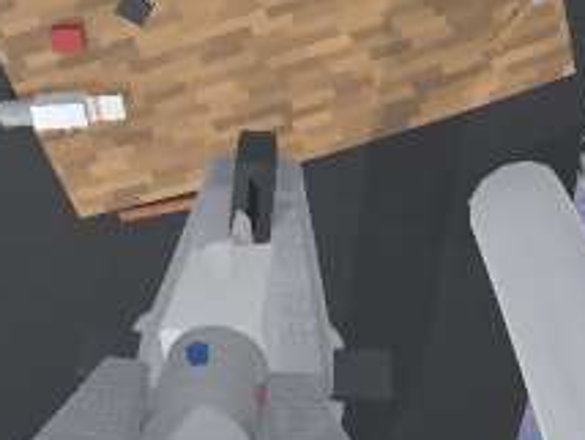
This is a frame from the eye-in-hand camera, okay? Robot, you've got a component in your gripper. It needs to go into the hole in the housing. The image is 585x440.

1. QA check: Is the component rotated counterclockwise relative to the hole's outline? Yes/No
Yes
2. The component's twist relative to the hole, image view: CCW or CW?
CCW
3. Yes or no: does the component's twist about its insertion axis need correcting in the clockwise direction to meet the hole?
Yes
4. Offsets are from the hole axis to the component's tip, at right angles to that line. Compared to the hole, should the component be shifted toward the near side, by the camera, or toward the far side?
Toward the near side, 6 mm.
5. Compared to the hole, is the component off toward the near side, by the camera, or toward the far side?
Toward the far side, 6 mm.
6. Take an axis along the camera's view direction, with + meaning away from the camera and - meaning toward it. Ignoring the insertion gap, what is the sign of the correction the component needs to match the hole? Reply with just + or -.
-
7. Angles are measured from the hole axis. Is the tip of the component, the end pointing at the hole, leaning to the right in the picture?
Yes
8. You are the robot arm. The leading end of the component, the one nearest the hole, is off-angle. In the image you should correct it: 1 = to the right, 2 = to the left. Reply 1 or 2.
2
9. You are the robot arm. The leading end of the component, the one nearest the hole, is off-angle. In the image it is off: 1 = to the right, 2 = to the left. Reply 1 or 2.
1
